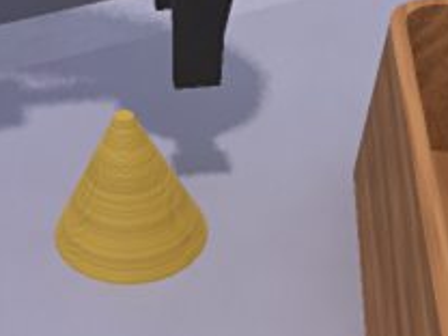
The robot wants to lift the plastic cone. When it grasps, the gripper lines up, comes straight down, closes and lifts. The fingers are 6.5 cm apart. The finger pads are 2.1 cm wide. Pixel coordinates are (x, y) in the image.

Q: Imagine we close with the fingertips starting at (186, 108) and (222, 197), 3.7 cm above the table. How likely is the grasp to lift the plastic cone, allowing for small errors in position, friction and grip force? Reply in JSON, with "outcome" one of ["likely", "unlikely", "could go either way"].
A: {"outcome": "unlikely"}
